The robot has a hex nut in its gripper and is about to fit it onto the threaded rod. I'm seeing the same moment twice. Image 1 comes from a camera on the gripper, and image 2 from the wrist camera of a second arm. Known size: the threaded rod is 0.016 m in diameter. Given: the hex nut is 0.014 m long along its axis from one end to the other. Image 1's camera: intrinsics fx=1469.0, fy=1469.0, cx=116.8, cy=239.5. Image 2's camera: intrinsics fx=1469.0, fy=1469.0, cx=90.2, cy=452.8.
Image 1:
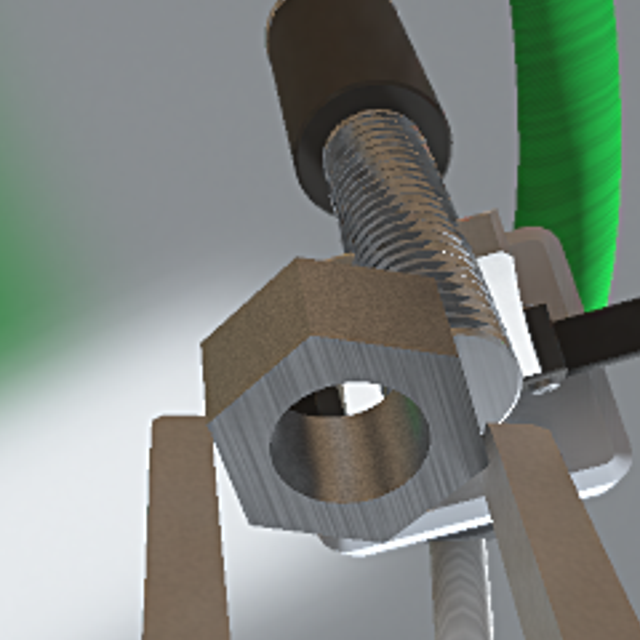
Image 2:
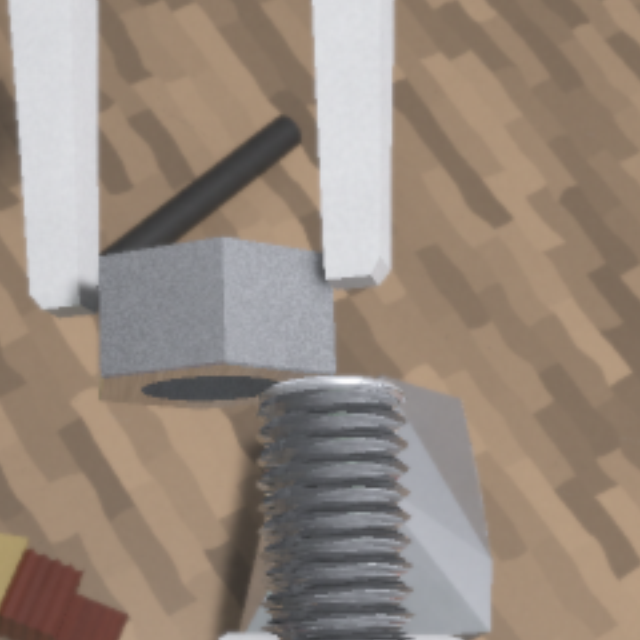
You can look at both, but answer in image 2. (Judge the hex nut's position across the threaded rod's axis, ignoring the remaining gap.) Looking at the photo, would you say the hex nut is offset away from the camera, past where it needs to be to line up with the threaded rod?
Yes
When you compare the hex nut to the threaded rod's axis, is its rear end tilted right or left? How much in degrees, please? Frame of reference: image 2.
left, 0.6°
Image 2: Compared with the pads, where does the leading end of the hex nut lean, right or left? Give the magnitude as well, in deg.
0.0°
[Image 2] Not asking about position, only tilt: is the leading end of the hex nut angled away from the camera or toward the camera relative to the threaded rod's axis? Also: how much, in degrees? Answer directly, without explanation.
away, 5.1°
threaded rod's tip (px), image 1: (453, 389)
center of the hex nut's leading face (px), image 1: (333, 360)
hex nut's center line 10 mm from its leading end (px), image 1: (345, 421)
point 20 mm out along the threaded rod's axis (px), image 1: (492, 502)
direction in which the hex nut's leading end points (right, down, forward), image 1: [0.00, -0.56, 0.83]
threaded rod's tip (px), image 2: (329, 393)
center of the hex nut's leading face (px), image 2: (212, 388)
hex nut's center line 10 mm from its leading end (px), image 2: (209, 303)
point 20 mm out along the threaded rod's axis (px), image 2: (324, 217)
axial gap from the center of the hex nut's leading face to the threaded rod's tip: 3.2 mm
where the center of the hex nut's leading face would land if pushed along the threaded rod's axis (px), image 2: (212, 416)
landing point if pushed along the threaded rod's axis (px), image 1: (329, 344)
